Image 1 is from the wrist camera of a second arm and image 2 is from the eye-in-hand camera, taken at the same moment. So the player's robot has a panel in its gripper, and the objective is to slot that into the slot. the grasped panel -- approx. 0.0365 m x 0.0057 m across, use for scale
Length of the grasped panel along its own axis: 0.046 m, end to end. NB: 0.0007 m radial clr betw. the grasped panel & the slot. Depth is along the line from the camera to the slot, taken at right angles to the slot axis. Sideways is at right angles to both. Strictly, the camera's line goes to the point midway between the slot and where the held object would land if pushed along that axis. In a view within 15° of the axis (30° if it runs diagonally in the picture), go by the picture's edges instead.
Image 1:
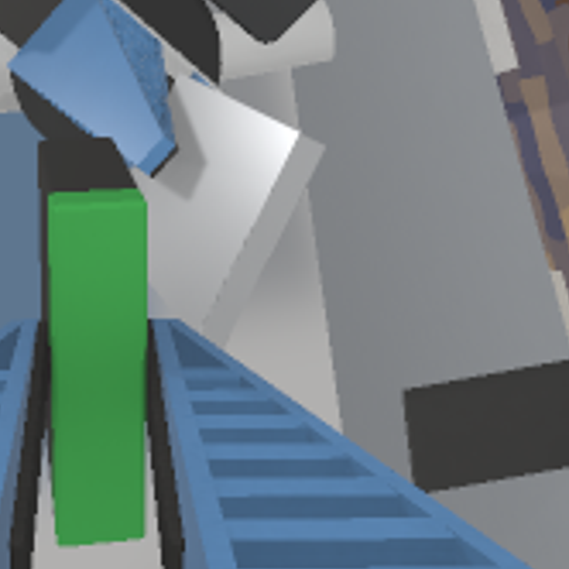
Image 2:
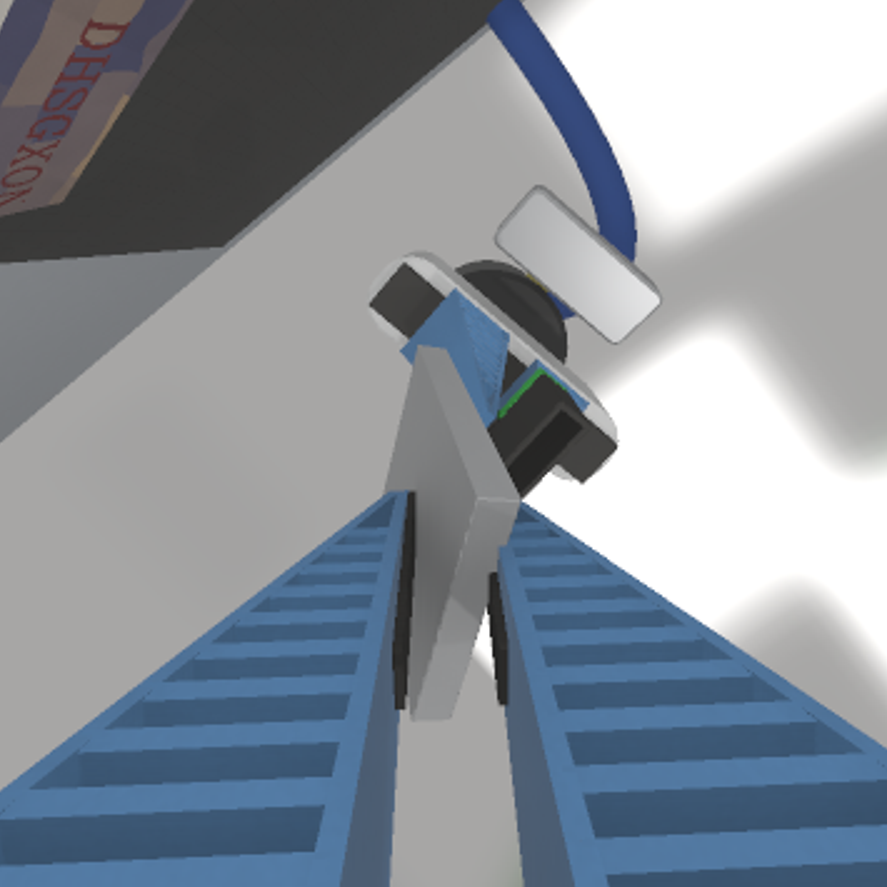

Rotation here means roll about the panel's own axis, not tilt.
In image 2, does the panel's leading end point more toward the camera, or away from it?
away
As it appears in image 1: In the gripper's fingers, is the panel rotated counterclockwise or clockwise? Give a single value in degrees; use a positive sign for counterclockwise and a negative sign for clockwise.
15
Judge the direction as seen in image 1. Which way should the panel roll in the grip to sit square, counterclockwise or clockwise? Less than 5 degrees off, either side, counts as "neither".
clockwise
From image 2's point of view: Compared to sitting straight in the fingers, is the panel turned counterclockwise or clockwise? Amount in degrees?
clockwise, 15 degrees
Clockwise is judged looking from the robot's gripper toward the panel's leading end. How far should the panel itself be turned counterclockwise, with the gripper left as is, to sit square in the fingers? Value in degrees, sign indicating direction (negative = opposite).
15
